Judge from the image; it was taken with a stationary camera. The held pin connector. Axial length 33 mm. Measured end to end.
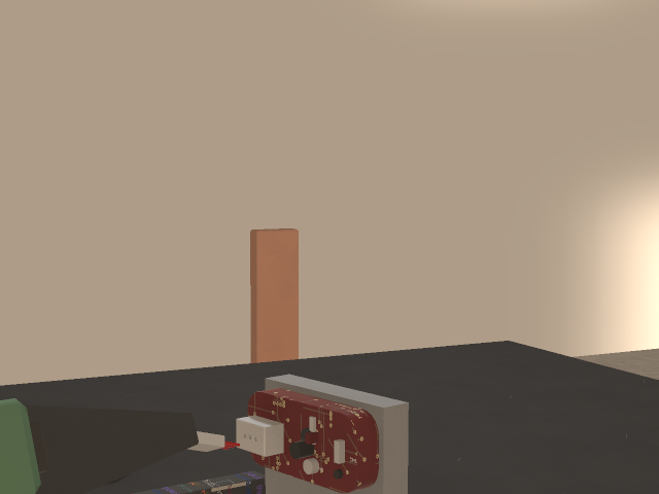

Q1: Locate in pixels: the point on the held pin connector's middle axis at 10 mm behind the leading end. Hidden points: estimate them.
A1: (213,443)
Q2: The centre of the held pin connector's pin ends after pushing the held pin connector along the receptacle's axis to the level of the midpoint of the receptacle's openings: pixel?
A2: (244,444)
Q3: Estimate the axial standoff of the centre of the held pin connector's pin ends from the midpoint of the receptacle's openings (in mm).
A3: 5.3
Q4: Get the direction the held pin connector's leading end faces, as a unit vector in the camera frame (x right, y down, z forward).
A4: [0.73, 0.23, 0.64]
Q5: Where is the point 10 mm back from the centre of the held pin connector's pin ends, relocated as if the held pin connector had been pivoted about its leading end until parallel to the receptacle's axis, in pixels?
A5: (213,450)
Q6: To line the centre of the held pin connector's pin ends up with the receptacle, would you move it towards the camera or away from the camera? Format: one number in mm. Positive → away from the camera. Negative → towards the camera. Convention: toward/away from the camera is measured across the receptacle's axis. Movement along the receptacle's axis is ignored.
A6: -4.7
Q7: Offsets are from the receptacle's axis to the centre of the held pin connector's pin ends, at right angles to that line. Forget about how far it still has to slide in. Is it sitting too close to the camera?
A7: No
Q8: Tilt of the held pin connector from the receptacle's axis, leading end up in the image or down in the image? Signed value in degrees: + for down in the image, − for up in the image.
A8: 16
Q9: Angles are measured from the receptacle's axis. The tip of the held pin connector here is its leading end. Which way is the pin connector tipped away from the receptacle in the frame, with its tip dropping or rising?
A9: dropping
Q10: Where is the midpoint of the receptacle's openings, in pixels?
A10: (249,437)
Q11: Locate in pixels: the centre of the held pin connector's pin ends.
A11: (233,446)
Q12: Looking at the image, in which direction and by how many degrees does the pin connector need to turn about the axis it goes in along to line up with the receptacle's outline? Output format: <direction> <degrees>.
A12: clockwise 21
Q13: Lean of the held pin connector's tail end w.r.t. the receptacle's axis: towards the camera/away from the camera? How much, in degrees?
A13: 4° towards
